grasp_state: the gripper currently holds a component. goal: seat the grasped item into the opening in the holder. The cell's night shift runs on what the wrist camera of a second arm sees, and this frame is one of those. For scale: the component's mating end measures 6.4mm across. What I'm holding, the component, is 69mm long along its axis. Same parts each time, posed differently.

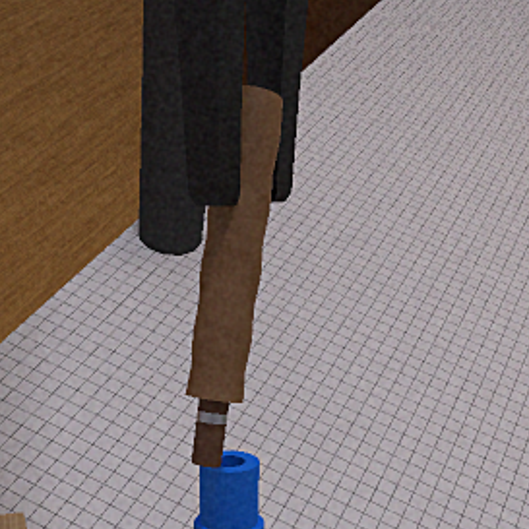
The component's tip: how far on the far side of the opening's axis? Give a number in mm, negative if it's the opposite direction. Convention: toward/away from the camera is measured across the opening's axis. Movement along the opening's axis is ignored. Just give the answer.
-10.1
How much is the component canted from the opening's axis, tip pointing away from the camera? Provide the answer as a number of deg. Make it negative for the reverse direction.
-13
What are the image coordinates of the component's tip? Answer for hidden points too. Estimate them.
(205, 464)
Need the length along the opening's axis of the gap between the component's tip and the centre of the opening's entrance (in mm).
3.1 mm

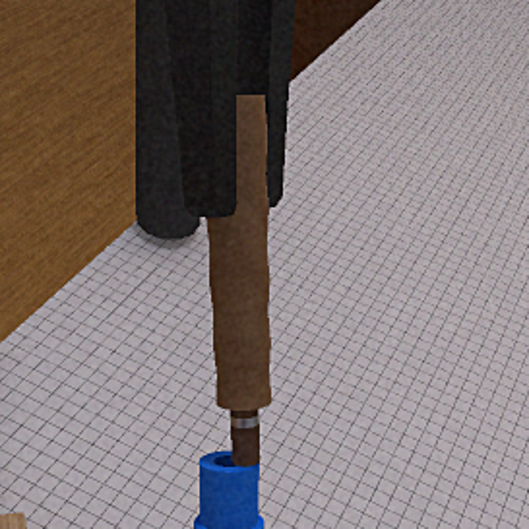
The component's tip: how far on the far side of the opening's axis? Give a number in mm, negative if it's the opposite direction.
-0.9
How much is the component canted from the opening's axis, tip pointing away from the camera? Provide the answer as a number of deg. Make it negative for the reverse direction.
1
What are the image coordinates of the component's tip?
(246, 461)
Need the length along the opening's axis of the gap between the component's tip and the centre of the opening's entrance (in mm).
0.3 mm

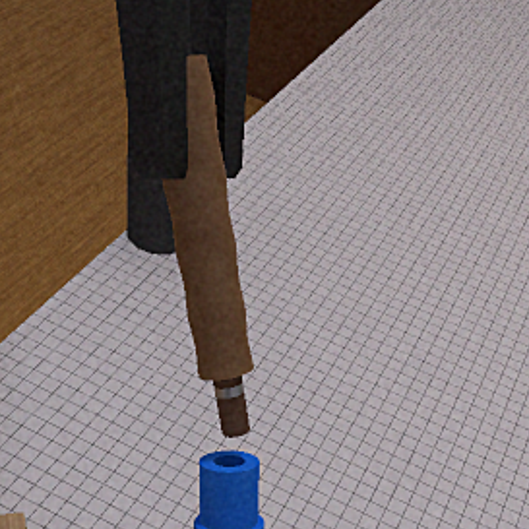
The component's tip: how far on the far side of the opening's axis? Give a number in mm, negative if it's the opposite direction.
0.8
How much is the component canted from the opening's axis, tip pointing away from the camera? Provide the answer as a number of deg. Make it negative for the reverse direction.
1
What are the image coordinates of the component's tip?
(236, 432)
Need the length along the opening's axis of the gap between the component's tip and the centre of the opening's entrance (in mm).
6.5 mm

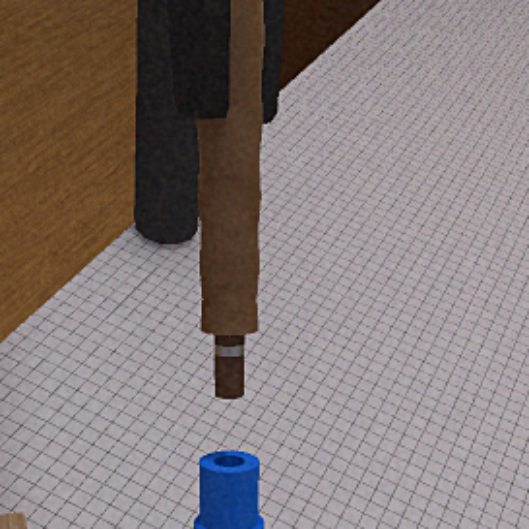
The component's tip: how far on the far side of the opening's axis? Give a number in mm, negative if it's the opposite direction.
0.0
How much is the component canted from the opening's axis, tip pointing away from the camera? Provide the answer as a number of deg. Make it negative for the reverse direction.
0
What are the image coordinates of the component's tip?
(229, 395)
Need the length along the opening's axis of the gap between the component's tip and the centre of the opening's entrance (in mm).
15.1 mm
